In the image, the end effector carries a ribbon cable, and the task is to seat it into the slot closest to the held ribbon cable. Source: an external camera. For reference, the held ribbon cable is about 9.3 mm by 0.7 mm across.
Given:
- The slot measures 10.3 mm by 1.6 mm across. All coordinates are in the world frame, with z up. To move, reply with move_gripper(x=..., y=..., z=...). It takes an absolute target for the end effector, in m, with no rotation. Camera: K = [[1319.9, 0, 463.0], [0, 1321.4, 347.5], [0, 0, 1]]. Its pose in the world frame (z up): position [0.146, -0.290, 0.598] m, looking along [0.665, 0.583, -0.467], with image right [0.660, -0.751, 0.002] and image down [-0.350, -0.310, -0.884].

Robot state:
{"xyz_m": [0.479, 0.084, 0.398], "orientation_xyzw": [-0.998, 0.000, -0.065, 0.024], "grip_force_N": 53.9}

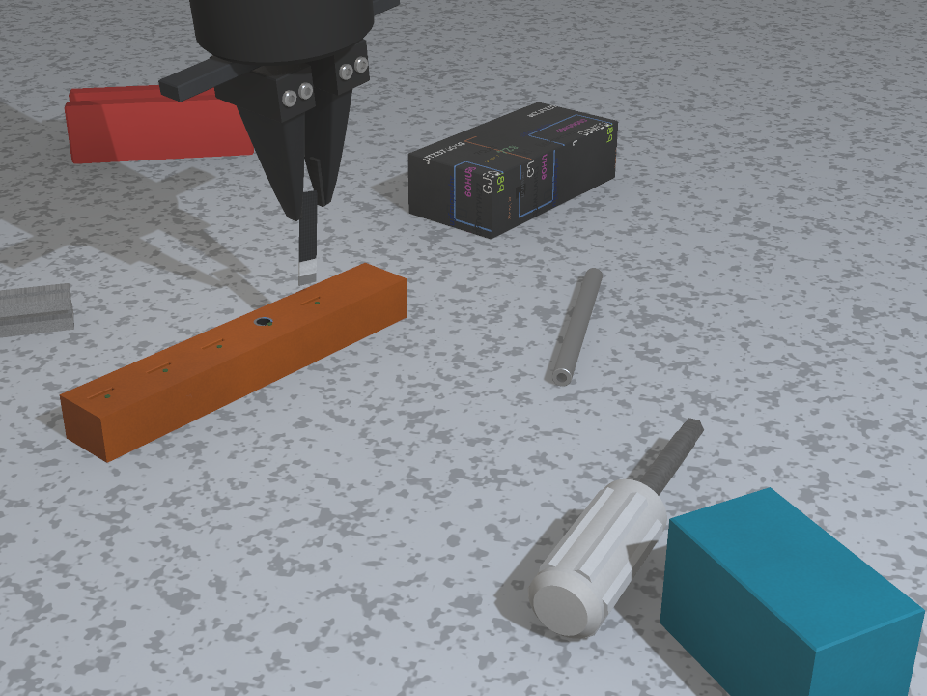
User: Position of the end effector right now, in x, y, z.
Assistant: [0.479, 0.084, 0.398]
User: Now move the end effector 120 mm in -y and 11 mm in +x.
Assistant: move_gripper(x=0.490, y=-0.036, z=0.398)
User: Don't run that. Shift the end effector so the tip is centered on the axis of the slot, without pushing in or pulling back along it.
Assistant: move_gripper(x=0.479, y=0.082, z=0.398)
